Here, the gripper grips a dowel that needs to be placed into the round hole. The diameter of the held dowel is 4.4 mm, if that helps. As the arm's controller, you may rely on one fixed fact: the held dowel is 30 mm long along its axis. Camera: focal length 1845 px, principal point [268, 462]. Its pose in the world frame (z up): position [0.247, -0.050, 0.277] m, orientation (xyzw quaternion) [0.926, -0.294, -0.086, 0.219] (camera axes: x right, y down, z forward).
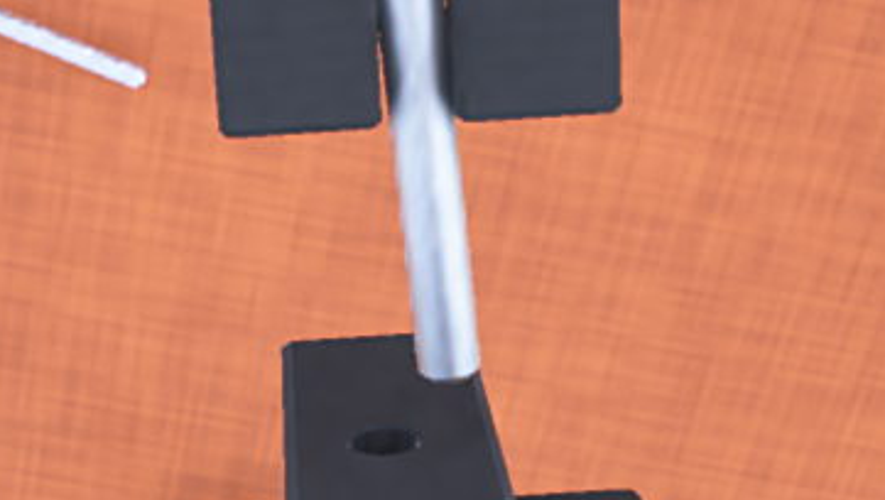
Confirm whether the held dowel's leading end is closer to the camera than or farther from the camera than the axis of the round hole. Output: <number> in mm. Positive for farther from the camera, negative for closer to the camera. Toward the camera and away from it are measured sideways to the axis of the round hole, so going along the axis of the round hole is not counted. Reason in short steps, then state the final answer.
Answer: Tip at [450, 375], round hole at [384, 439]
Gap along the axis ≈ 5.4 mm
Pushed straight in, it lands at [452, 445]
Its miss has a component of 8.6 px closer to the camera
Scale that way ≈ 5.83 px/mm
Offset = 8.6 / 5.83 = 1.5 mm
So: -1.5

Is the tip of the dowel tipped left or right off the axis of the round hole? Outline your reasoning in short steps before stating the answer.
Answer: Tip at [450, 375]
20 mm back along its center line: [419, 98]
If it were straight, that would be at [442, 93]
The difference has a component of 22.7 px left
At about 15.35 px/mm, that's 22.7 / 15.35 = 1.5 mm
Its rear end leans asin(1.5 / 20) = 4° that way, so its tip points right
So: Right

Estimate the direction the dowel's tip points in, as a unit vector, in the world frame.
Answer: [-0.46, -0.89, 0.01]

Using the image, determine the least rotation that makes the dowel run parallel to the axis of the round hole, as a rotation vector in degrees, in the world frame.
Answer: [-1, 1, -4]

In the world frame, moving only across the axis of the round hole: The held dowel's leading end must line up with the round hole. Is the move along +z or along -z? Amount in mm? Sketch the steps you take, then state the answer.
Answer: Move right ≈ -4.9 mm, along [0.85, -0.52, 0.02]
Move farther from the camera ≈ 1.5 mm, along [0.00, -0.04, -1.00]
z: -4.9 × 0.02 + 1.5 × -1.0 = -1.6 mm
So: 1.6 mm -z

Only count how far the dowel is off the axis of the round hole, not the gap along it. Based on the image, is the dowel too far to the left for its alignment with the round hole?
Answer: No

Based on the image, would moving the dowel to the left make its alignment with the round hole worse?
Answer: No

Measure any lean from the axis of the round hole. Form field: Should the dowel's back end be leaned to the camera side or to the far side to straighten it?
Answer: The back end should be leaned 2° to the far side.

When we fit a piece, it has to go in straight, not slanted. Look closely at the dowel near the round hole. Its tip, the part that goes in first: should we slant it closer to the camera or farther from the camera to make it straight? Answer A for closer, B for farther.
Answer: A

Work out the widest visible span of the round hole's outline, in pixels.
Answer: 68

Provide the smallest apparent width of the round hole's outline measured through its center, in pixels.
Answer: 28

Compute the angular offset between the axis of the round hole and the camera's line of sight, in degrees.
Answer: 65

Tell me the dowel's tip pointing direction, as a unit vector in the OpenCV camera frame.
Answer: [0.14, 0.88, 0.44]

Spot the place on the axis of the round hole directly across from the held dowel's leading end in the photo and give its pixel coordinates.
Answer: [381, 370]

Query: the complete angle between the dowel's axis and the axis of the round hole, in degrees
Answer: 5
